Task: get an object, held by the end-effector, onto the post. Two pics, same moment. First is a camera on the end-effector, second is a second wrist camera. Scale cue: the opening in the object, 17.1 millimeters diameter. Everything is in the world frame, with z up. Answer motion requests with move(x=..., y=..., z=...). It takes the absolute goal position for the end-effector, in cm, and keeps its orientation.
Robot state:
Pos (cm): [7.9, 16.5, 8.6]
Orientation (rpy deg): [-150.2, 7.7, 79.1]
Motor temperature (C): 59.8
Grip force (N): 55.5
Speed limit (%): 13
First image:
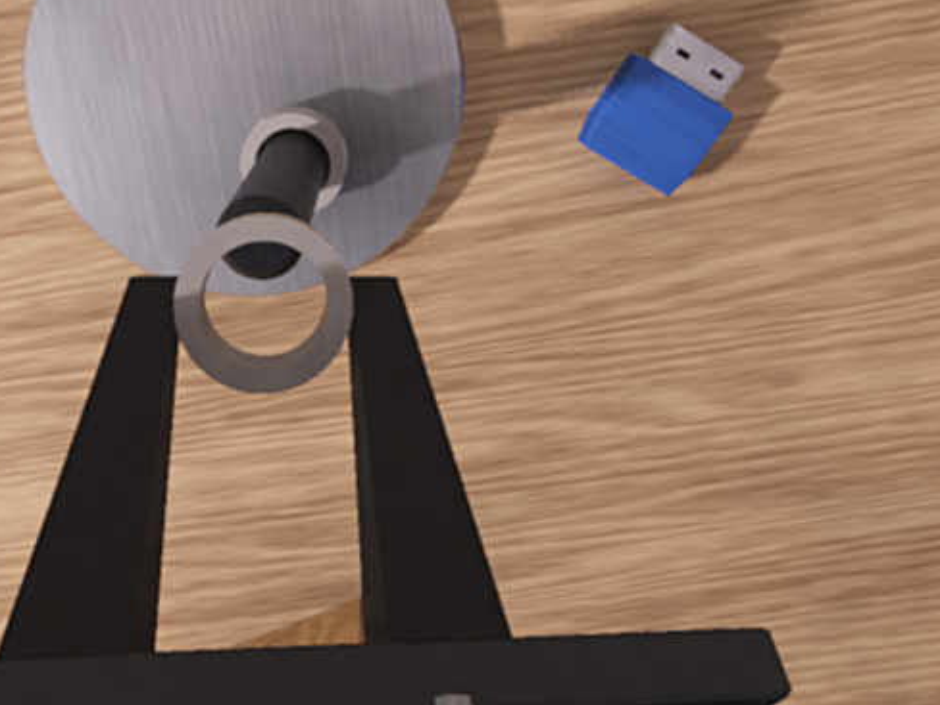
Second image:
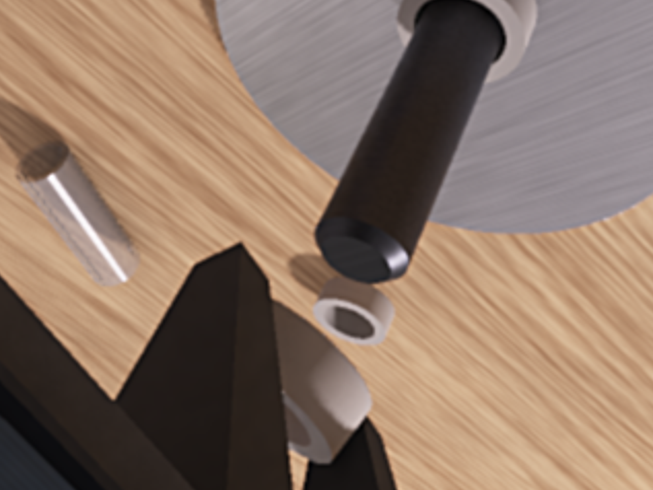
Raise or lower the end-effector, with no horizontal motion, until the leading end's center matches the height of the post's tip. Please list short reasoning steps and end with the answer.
Now at [7.9, 16.5, 8.6]
Move by [0.0, 0.0, -1.8]
x: 7.9 + 0.0 = 7.9
y: 16.5 + 0.0 = 16.5
z: 8.6 - 1.8 = 6.8
Final answer: move(x=7.9, y=16.5, z=6.8)
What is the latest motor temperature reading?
59.8 C
